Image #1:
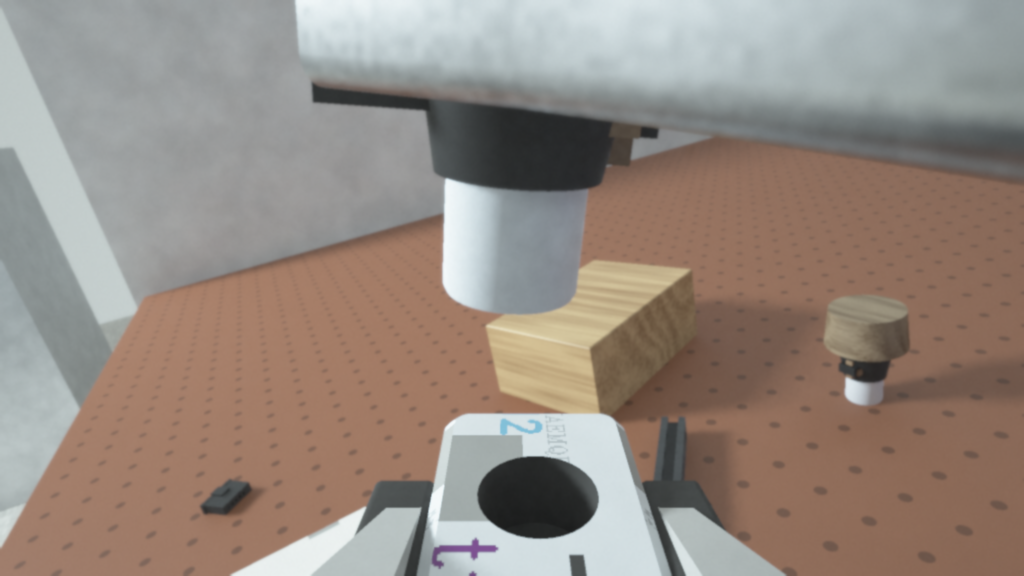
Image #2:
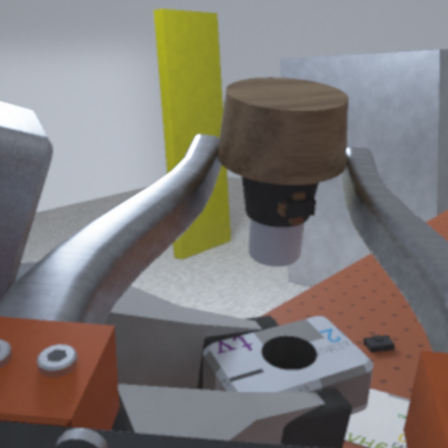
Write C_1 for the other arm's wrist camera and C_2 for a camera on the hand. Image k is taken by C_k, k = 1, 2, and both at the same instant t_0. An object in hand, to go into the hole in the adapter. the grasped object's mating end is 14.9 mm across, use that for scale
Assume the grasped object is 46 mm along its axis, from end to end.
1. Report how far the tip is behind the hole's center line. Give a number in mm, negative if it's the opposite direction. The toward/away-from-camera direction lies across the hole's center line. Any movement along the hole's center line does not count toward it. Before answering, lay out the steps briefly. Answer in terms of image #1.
Image #1: tip at (509, 289), hole at (537, 493)
Image #2: tip at (274, 253), hole at (289, 352)
Let g be the gap along the axis, d the offset away from image #1's camera, and s the offset to the right in image #1
s ≈ -3.7 mm
In image #1 it looks 21.5 mm out along the axis: 0.77 g + 0.64 d + 0.02 s = 21.5
In image #2 it looks -6.2 mm across the axis (right is positive): 0.86 d + 0.51 s = -6.2
Solving: g = 32.2 mm, d = -5.0 mm
Answer: -5.0

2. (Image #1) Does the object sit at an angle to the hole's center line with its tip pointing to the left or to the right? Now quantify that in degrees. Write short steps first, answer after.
Tip at (509, 289)
10 mm back along its center line: (515, 201)
If it were straight, that would be at (509, 200)
The difference has a component of 6.4 px to the right
At about 9.41 px/mm, that's 6.4 / 9.41 = 0.7 mm
Its rear end leans asin(0.7 / 10) = 4° that way, so its tip points to the left
Answer: 4° left

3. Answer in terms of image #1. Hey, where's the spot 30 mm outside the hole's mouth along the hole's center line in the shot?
(541, 292)

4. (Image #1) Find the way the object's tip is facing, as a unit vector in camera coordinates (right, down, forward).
[-0.07, 0.93, 0.36]

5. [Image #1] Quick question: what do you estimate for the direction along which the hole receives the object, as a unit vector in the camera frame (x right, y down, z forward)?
[0.00, 0.94, 0.34]

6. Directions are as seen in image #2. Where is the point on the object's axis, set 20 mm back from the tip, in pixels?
(279, 188)

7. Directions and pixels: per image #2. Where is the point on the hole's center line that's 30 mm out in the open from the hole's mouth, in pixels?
(295, 263)

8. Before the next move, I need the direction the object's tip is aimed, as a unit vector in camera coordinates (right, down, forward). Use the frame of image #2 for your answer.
[-0.07, 0.90, 0.43]

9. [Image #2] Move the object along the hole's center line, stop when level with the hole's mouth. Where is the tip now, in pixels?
(268, 349)

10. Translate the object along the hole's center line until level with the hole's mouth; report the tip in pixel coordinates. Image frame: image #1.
(510, 518)

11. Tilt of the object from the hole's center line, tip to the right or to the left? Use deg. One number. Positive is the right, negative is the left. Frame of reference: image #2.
-1
